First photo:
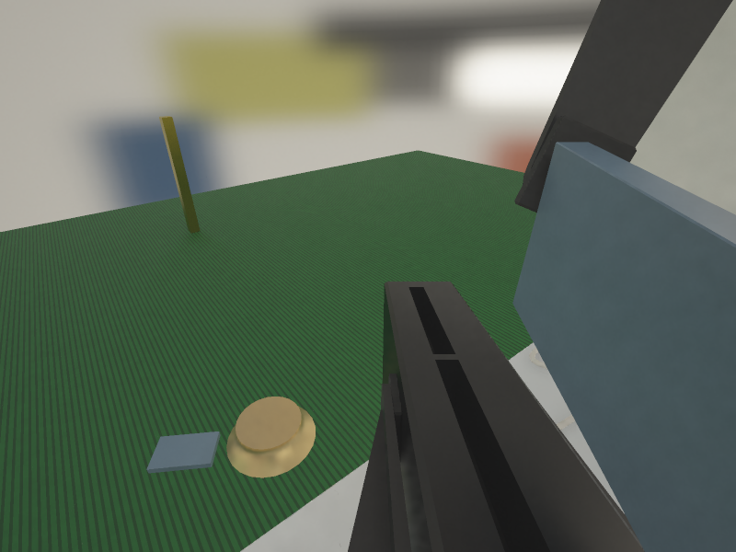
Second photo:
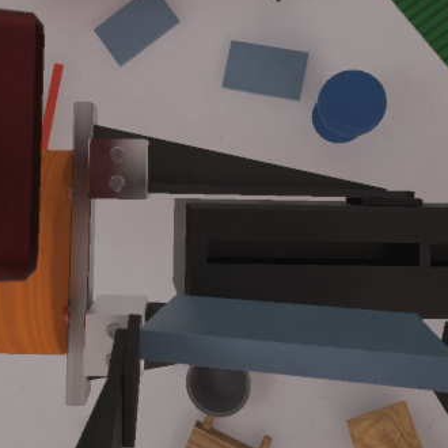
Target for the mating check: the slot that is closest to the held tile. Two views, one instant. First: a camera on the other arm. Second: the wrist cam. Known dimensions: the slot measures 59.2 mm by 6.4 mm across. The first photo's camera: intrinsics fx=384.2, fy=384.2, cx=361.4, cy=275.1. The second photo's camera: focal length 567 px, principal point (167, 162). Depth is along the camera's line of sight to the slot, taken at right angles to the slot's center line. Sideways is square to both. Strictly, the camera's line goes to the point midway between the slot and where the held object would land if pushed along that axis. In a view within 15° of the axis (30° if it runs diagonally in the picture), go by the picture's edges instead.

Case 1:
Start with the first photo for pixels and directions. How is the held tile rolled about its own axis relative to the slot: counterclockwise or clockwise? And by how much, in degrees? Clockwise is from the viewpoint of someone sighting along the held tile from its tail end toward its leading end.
1° clockwise
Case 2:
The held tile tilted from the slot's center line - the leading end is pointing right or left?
left
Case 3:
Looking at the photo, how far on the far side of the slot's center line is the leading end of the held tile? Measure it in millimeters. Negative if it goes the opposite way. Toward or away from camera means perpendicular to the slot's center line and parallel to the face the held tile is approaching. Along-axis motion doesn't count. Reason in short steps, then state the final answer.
The first photo: leading end at (585, 408), slot at (477, 432)
The second photo: leading end at (290, 315), slot at (314, 253)
Let g be the gap along the axis, d the offset away from the first photo's camera, and s the offset to the right in the first photo
s ≈ 17.1 mm
In the first photo it looks 7.5 mm out along the axis: 0.79 g + 0.6 d - 0.08 s = 7.5
In the second photo it looks -0.1 mm out along the axis: 0.31 g + 0.94 d - 0.11 s = -0.1
Solving: g = 13.1 mm, d = -2.4 mm
Answer: -2.4
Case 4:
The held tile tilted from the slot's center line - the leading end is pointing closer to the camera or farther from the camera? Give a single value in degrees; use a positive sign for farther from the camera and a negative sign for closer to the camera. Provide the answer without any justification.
13
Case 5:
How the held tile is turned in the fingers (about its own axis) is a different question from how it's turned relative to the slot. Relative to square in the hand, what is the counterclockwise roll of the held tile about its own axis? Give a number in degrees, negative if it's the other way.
-1
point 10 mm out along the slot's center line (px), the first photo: (482, 389)
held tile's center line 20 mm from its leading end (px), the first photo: (631, 314)
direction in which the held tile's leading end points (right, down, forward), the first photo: [-0.01, 0.85, 0.53]
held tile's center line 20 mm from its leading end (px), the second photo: (289, 336)
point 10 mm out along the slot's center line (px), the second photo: (325, 257)
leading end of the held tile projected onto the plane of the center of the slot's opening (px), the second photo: (277, 304)
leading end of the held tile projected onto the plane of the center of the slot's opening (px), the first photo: (573, 471)
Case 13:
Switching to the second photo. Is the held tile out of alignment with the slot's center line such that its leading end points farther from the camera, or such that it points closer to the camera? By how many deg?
13° farther
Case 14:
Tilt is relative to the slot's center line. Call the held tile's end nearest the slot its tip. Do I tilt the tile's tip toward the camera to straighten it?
Yes.
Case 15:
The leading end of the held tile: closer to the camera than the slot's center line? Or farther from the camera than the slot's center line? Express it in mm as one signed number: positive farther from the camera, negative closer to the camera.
-1.5
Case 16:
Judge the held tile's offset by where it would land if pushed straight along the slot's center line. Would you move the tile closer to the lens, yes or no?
No
